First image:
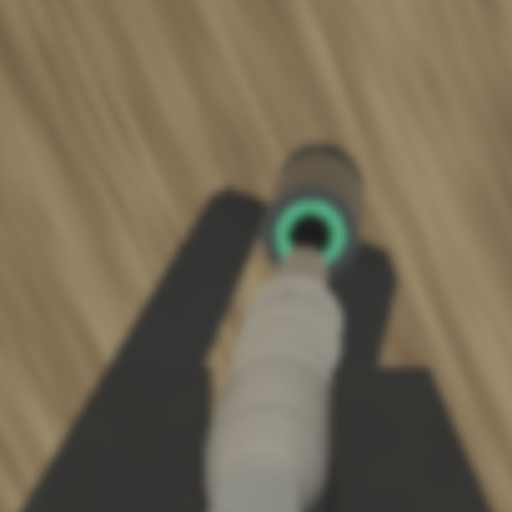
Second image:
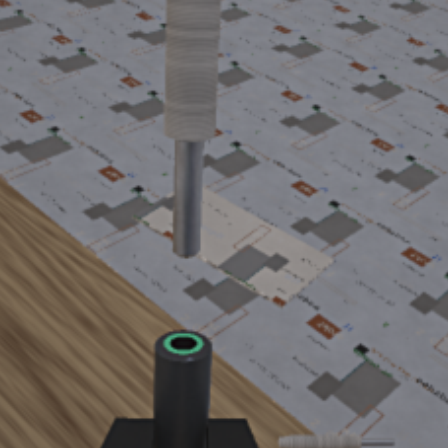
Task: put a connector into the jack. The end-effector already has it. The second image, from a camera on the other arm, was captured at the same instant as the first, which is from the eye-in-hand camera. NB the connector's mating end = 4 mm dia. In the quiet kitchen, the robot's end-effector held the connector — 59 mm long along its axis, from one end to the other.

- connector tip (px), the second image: [186, 254]
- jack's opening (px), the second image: [183, 343]
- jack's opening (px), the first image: [310, 235]
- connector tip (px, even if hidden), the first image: [303, 270]
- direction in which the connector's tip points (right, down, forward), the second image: [-0.06, 0.93, 0.36]
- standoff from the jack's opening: 15 mm
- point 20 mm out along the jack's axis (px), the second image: [187, 221]
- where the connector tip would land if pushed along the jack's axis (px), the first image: [310, 234]
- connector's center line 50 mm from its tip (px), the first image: [266, 458]
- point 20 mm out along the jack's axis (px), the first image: [300, 284]
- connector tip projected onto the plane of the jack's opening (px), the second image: [183, 343]
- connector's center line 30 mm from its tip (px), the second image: [192, 45]

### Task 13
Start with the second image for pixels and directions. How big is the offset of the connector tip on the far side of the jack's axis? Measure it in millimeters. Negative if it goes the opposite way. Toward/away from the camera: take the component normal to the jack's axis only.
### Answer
0

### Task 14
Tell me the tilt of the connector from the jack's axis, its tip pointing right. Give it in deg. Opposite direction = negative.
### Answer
0

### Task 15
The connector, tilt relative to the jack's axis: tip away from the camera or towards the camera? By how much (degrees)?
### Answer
0°
